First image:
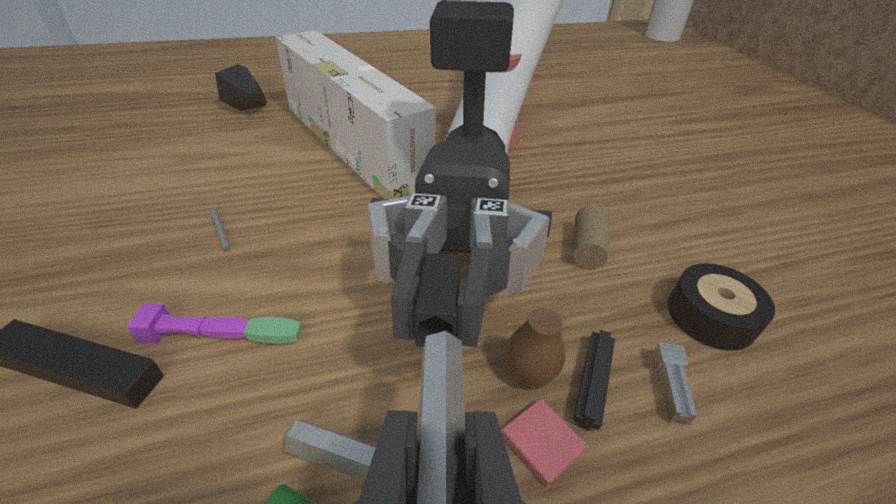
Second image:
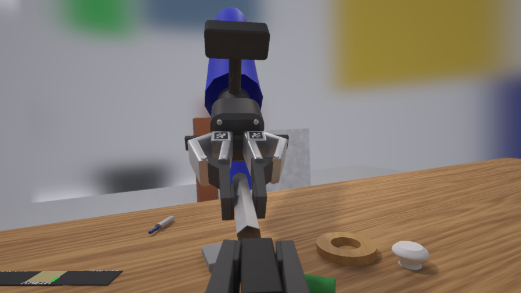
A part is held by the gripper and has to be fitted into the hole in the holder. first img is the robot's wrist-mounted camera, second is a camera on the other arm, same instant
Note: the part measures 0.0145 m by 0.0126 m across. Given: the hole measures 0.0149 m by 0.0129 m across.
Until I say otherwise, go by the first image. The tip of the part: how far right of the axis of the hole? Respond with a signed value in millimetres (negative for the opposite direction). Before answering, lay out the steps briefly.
Tip at (442, 346), hole at (435, 331)
Gap along the axis ≈ 10.4 mm
Pushed straight in, it lands at (443, 326)
Its miss has a component of 8.2 px right
Scale that way ≈ 2.67 px/mm
Offset = 8.2 / 2.67 = 3.1 mm
So: +3.1
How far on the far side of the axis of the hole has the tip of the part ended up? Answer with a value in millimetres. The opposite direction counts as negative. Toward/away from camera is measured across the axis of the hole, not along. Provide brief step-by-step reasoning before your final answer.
The first image: tip at (442, 346), hole at (435, 331)
The second image: tip at (249, 237), hole at (256, 253)
Let g be the gap along the axis, d the offset away from the first image's camera, and s the offset to the right in the first image
s ≈ 3.1 mm
In the first image it looks 4.9 mm out along the axis: 0.68 g + 0.73 d - 0.01 s = 4.9
In the second image it looks 8.5 mm out along the axis: 0.58 g - 0.81 d + 0.01 s = 8.5
Solving: g = 10.4 mm, d = -3.0 mm
So: -3.0
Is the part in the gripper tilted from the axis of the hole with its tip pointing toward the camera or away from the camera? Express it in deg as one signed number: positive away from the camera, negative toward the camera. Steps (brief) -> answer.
If it were straight, the part would be seen about 45° from end-on
It's seen about 44° from end-on
Its tail end leans 45 - 44 = 1° toward the camera, so its tip points away from the camera
So: +1
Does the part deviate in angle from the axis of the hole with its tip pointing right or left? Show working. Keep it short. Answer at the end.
Tip at (442, 346)
50 mm back along its center line: (440, 484)
If it were straight, that would be at (428, 484)
The difference has a component of 11.7 px right
At about 3.87 px/mm, that's 11.7 / 3.87 = 3.0 mm
Its tail end leans asin(3.0 / 50) = 3° that way, so its tip points left
So: Left
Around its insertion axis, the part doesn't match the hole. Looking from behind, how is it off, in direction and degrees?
Clockwise by 10°
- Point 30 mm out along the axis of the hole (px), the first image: (427, 395)
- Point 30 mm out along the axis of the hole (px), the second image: (253, 222)
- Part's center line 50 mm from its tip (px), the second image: (242, 198)
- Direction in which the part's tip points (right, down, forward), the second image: [0.13, 0.23, -0.97]
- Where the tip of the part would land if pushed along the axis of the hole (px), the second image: (249, 248)
